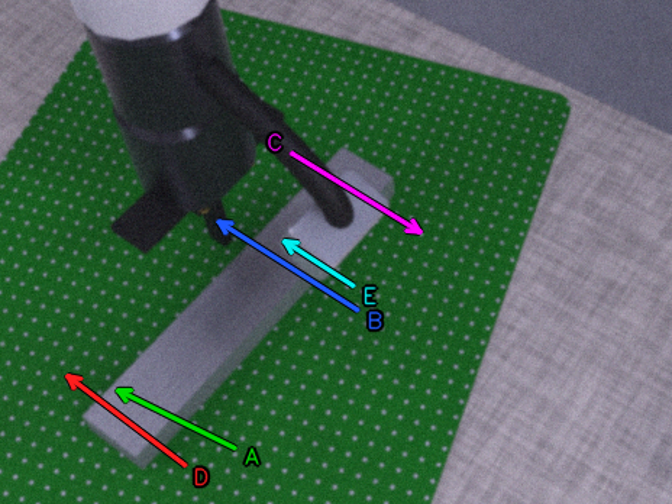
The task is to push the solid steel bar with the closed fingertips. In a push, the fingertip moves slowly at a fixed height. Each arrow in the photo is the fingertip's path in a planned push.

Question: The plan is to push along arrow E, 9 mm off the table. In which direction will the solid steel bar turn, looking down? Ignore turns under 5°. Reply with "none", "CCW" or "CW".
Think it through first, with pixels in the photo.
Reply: The push goes from [353, 285] to [284, 241].
In the photo, it goes mostly left.
The center of mass is at [250, 296].
The push's line passes above the center of mass.
Pushing left, above the center of mass, turns it counterclockwise.
Answer: CCW
